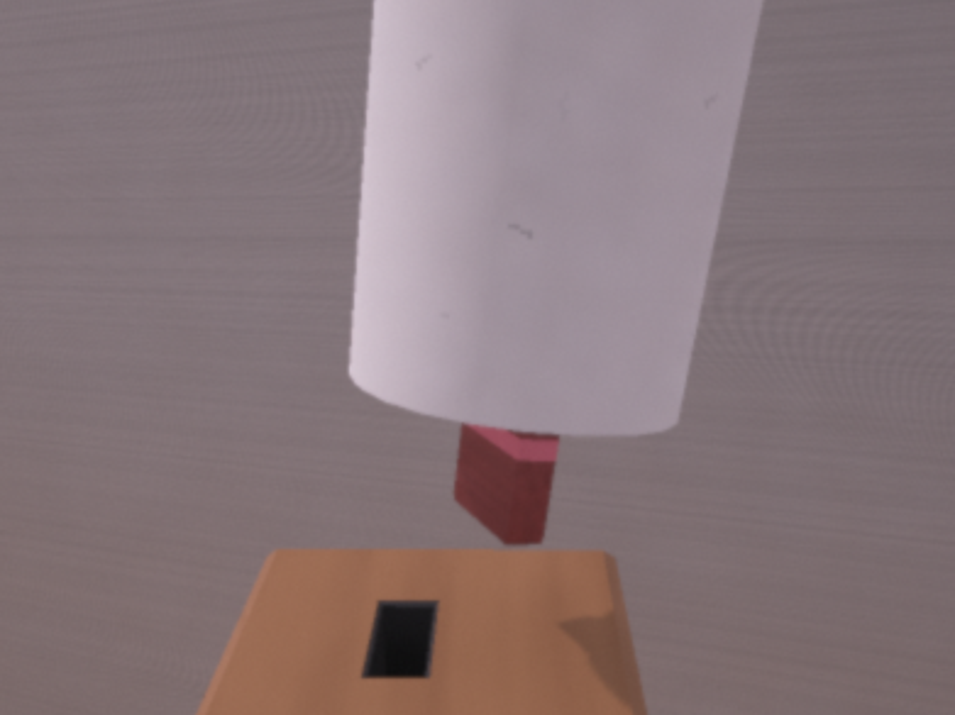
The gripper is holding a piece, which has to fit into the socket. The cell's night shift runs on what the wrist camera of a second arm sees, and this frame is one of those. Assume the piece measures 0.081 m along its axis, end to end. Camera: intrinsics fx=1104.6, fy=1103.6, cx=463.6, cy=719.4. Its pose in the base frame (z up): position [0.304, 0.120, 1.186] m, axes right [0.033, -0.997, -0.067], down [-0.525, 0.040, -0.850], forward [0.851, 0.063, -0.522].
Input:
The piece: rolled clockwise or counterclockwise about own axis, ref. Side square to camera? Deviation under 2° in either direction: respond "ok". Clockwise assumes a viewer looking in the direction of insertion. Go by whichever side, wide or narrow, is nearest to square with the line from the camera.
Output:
Counterclockwise

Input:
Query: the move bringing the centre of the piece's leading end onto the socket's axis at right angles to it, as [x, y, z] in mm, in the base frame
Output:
[-1.1, 8.6, 0.5]

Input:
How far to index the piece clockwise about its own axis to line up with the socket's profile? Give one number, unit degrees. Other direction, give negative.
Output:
22

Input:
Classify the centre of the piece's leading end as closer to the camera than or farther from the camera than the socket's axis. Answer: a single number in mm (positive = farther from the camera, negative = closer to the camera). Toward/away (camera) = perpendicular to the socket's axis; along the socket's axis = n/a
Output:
1

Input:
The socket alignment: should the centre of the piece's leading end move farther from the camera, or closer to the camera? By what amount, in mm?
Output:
Closer, 1 mm

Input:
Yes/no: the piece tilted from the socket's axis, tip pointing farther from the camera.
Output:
No

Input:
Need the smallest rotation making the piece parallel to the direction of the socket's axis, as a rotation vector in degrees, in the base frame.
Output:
[-7, -5, 0]

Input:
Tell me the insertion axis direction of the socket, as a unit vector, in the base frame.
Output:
[0.01, 0.06, -1.00]

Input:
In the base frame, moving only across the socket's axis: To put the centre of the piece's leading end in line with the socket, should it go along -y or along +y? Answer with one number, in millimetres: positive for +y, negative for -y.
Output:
9

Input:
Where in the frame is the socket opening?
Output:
[402, 636]

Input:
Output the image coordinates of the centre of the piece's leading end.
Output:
[495, 521]

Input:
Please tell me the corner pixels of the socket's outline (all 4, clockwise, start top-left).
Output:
[382, 601], [434, 602], [425, 676], [366, 675]

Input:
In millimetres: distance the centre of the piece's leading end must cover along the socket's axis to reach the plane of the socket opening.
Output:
11 mm

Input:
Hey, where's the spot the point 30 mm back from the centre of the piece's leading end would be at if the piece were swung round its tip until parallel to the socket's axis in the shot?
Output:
[497, 139]

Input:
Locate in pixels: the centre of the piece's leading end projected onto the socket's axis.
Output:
[397, 526]

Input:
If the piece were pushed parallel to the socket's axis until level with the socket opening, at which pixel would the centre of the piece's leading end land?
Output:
[494, 631]
